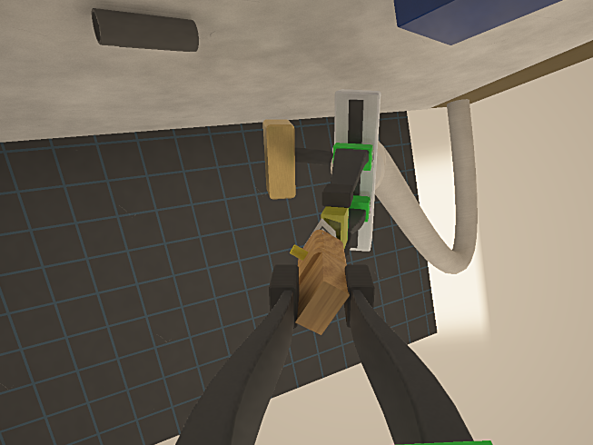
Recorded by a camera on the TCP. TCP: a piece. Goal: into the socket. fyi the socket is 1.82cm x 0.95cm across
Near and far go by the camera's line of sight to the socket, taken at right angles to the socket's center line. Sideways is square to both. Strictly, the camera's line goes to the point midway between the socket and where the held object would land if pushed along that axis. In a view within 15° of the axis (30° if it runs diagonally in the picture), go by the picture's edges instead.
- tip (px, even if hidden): [320, 237]
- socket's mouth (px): [332, 233]
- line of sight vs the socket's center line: 20 deg
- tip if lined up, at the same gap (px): [325, 248]
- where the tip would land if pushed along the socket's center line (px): [327, 223]
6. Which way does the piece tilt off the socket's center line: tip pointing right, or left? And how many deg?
left, 10 deg
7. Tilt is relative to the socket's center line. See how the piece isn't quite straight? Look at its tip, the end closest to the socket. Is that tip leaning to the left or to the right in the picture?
Left
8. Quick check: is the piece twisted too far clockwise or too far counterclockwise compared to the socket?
clockwise
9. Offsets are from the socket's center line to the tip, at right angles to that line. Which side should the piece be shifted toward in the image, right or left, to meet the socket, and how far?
Right, 5 mm
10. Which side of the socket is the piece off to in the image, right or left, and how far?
Left, 5 mm
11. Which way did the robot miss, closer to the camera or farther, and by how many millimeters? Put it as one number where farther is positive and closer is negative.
-4 mm
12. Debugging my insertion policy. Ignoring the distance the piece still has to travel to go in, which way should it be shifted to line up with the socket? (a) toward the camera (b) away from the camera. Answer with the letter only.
b
